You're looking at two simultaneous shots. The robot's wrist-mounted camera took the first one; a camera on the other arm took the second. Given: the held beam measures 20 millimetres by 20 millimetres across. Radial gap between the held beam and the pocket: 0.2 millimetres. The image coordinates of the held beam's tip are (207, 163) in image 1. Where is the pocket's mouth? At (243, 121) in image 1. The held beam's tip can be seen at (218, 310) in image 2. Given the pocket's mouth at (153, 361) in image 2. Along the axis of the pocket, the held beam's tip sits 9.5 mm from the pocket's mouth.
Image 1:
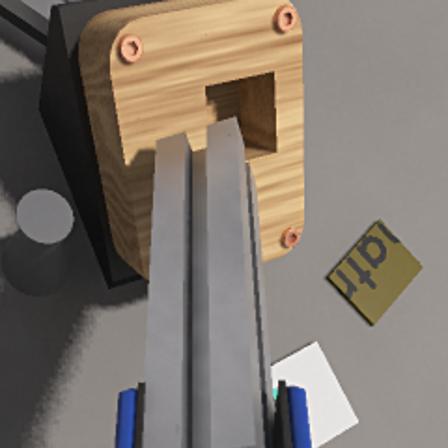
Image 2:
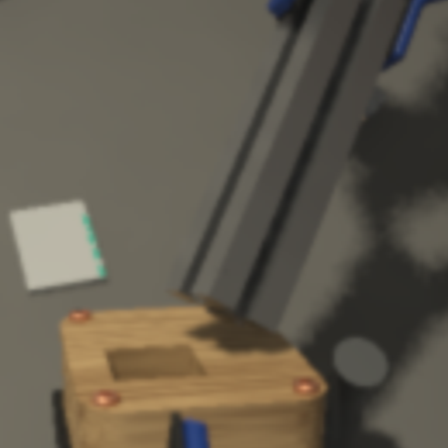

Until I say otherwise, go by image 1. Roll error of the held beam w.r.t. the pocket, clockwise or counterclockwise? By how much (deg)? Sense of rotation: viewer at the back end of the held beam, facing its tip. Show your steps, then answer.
Across its tip, its midline runs from (170, 174) to (246, 152)
Matched to the pocket, that would run from (167, 164) to (248, 162)
So it's rolled about 16° counterclockwise
So: counterclockwise, 16°

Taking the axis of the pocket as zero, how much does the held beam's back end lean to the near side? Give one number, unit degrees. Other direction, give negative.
16

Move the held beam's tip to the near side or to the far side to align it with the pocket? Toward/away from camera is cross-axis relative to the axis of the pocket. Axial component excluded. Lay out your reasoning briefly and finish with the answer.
Image 1: tip at (207, 163), pocket at (243, 121)
Image 2: tip at (218, 310), pocket at (153, 361)
Let g be the gap along the axis, d the offset away from image 1's camera, and s the offset downward in image 1
s ≈ 12.6 mm
In image 1 it looks -5.1 mm out along the axis: 0.53 g + 0.85 d - 0.05 s = -5.1
In image 2 it looks 11.6 mm out along the axis: 0.94 g + 0.13 d + 0.32 s = 11.6
Solving: g = 9.6 mm, d = -11.2 mm
So: far side

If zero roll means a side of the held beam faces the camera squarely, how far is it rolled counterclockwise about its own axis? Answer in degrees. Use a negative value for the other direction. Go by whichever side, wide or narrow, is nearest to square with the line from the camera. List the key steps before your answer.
Across its tip, its midline runs from (170, 174) to (246, 152)
Square to the camera, that would run from (167, 164) to (248, 162)
So it's rolled about 16° counterclockwise
So: 16

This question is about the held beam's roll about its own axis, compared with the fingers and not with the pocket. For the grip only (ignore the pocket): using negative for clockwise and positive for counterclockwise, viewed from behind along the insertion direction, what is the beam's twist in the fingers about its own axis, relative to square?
16°

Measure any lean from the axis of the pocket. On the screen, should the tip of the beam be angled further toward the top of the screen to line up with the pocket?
No
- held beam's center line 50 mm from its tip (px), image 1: (210, 310)
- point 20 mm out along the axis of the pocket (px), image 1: (284, 136)
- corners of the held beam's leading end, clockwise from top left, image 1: (156, 140), (235, 116), (256, 185), (183, 205)
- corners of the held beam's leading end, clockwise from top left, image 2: (163, 289), (208, 296), (275, 333), (228, 324)
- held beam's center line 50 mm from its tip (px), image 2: (297, 121)
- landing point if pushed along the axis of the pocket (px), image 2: (218, 350)
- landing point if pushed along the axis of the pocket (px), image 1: (191, 155)
